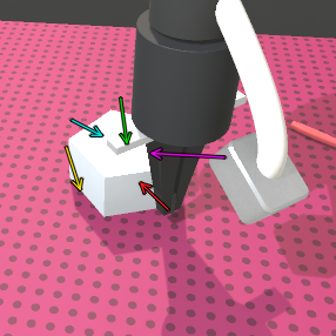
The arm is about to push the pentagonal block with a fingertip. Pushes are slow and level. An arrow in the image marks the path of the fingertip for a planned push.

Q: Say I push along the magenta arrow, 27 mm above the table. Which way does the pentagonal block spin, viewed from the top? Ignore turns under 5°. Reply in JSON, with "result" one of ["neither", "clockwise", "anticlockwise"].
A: {"result": "neither"}
